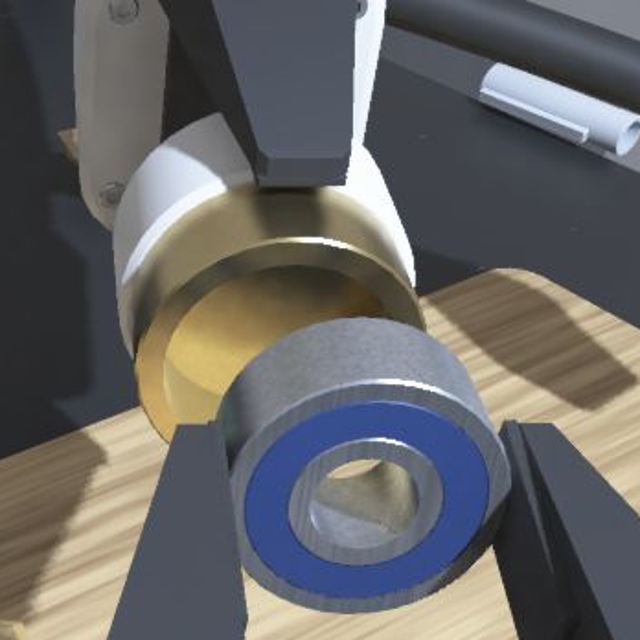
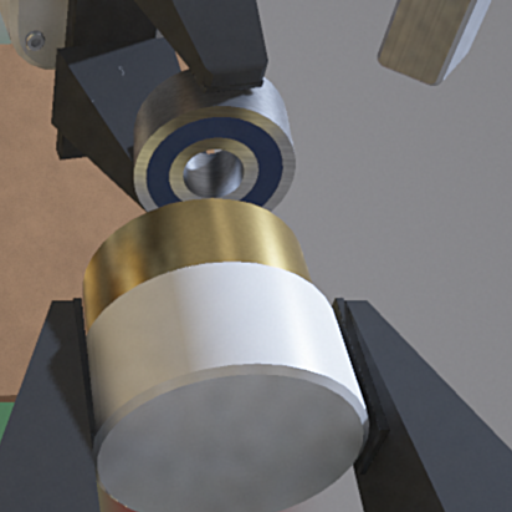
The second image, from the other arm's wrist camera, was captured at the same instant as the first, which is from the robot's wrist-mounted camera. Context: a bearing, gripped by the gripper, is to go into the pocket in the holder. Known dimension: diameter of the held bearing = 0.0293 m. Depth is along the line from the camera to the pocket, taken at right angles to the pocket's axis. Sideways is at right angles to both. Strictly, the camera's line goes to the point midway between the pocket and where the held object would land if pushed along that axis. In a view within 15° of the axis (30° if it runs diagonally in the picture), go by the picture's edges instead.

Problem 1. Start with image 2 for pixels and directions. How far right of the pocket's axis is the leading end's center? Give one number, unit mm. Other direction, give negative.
+8.0
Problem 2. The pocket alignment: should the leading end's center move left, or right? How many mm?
Left, 8.0 mm
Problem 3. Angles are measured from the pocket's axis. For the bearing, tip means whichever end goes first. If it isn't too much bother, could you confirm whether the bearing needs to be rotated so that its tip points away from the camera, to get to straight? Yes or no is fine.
Yes
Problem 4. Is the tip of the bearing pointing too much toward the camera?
Yes
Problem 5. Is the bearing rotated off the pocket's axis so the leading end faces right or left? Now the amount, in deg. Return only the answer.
Left, 5°
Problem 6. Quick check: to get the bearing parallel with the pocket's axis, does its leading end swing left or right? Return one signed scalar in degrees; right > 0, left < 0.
+5
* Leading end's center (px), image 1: (344, 436)
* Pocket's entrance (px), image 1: (279, 367)
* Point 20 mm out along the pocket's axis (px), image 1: (301, 460)
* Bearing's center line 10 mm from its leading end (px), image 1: (358, 483)
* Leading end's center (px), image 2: (213, 174)
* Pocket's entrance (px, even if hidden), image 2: (190, 281)
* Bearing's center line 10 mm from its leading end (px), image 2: (210, 142)
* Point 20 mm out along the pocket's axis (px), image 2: (174, 204)
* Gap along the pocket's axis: 25.1 mm
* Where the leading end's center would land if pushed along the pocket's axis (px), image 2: (237, 268)
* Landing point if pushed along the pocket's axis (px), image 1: (311, 317)
